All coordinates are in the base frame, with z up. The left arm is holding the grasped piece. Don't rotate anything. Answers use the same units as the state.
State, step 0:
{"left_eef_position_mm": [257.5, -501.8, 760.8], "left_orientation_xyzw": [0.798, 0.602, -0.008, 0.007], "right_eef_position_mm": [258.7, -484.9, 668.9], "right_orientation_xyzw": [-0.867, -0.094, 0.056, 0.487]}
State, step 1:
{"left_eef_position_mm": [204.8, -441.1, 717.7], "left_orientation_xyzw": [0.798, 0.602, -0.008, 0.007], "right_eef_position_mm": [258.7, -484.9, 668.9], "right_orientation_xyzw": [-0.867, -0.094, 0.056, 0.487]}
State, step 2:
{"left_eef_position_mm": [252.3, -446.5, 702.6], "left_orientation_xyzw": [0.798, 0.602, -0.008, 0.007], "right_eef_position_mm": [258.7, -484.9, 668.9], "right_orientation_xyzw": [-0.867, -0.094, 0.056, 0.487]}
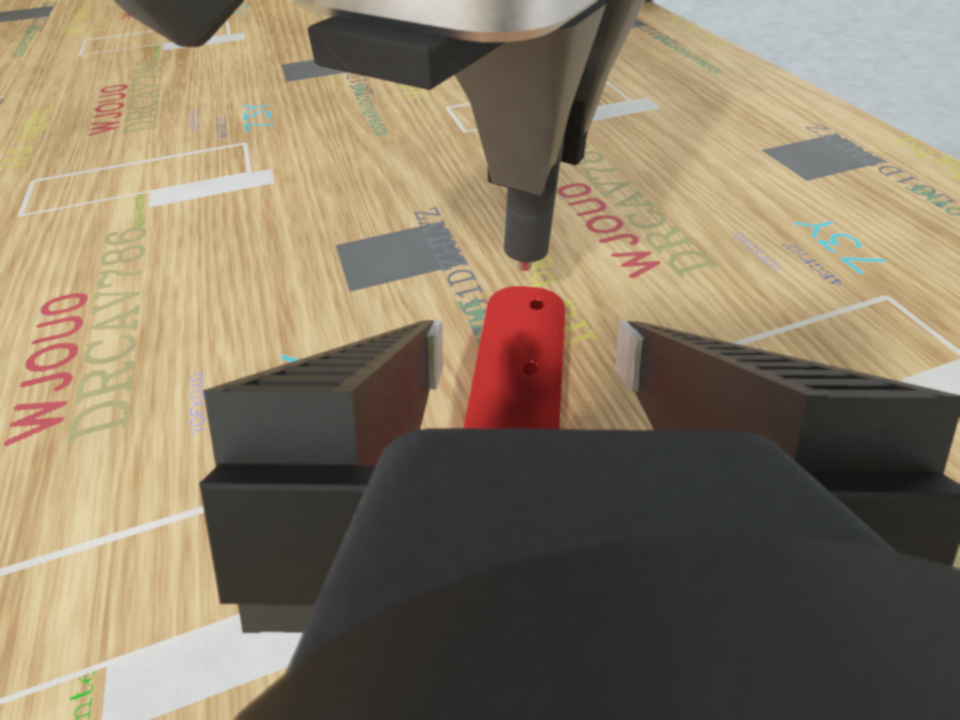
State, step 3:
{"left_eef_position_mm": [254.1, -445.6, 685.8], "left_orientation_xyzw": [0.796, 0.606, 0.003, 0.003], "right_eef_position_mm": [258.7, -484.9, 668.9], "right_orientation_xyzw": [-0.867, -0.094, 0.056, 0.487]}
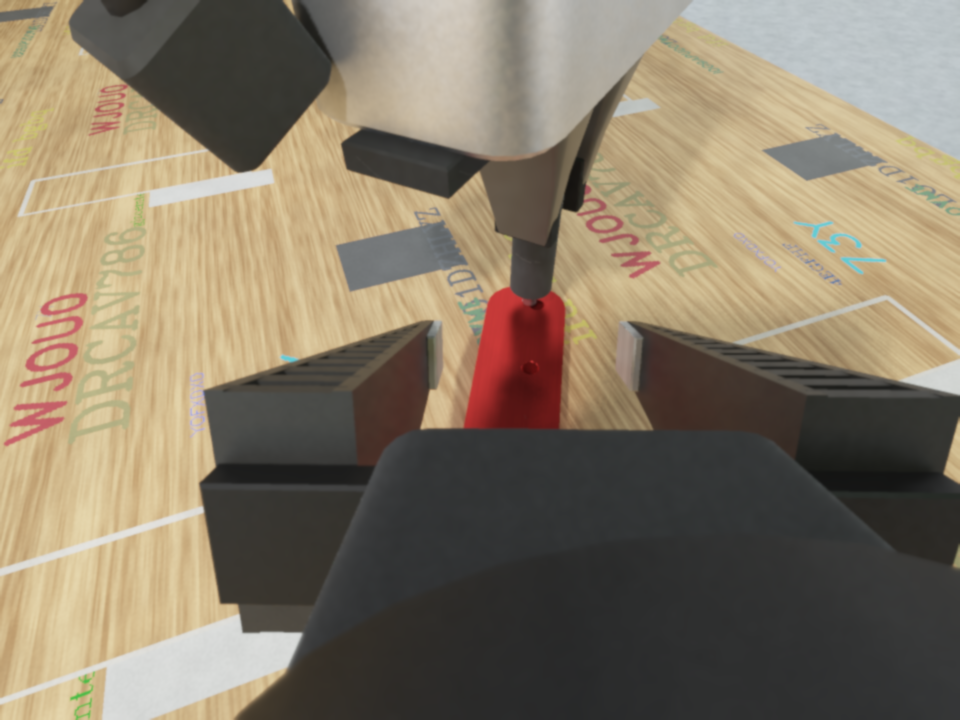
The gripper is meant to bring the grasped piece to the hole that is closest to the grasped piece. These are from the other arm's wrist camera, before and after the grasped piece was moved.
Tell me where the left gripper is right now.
[254.1, -445.6, 685.8]
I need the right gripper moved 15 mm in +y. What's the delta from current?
[0.0, 15.0, 0.0]
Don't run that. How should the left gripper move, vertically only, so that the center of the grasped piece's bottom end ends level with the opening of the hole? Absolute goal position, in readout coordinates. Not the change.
[254.1, -445.6, 685.4]
